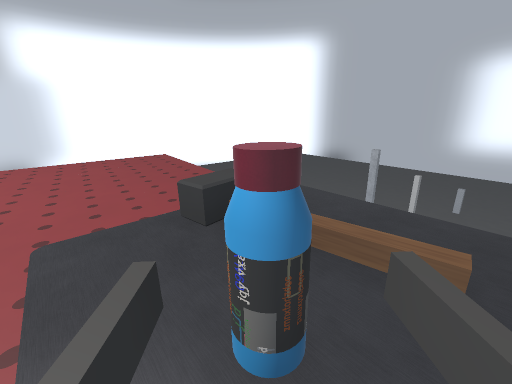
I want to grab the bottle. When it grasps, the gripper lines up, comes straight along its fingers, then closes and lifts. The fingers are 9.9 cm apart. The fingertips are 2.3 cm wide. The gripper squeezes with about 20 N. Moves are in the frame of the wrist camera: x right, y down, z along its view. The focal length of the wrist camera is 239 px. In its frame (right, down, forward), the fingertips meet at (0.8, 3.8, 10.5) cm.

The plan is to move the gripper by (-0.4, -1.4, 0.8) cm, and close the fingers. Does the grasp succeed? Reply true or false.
true
